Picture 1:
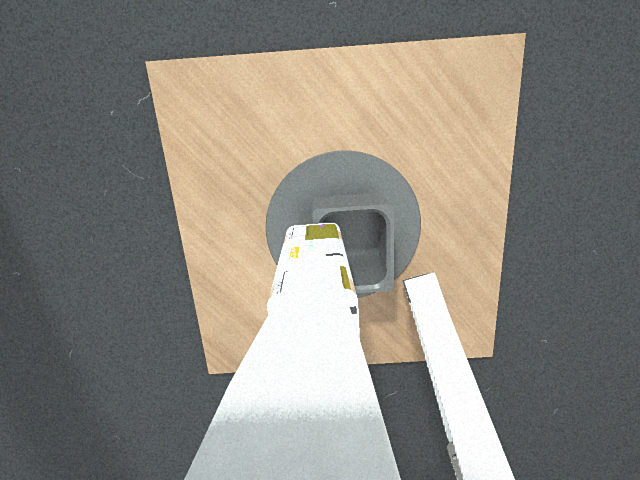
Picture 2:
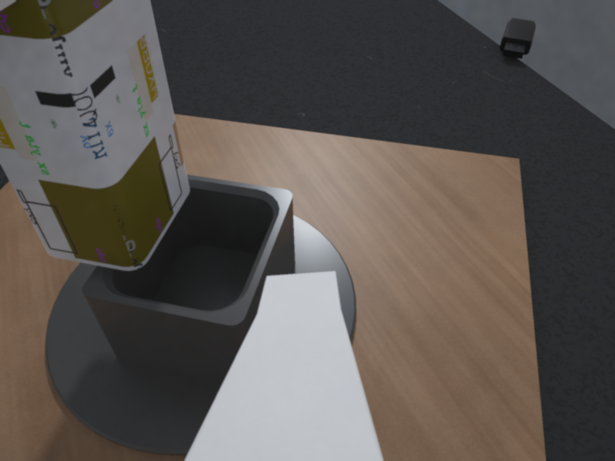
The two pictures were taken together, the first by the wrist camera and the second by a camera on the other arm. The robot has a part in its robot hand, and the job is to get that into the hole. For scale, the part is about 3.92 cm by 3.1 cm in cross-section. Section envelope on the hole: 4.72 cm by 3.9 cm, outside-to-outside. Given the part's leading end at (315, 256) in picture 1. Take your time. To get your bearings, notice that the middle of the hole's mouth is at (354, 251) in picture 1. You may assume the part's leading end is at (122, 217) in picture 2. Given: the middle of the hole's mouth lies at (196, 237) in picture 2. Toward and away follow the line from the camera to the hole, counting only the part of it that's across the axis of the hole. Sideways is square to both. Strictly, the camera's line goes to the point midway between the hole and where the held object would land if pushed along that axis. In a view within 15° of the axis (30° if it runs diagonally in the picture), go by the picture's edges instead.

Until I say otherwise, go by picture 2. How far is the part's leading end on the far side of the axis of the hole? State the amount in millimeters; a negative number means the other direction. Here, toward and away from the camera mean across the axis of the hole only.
14.1
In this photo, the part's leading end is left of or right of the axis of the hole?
left
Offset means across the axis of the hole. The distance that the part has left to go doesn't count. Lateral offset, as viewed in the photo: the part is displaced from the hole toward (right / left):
Left
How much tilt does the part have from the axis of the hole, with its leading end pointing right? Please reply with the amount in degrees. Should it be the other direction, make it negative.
-1
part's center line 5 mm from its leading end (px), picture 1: (315, 259)
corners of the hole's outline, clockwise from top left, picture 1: (319, 215), (386, 211), (387, 285), (324, 289)
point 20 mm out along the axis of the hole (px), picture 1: (358, 264)
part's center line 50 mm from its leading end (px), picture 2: (68, 63)
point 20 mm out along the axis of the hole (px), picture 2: (184, 186)
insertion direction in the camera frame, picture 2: [0.01, 0.71, 0.71]
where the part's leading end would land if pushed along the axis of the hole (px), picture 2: (125, 225)
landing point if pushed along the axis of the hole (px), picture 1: (315, 254)
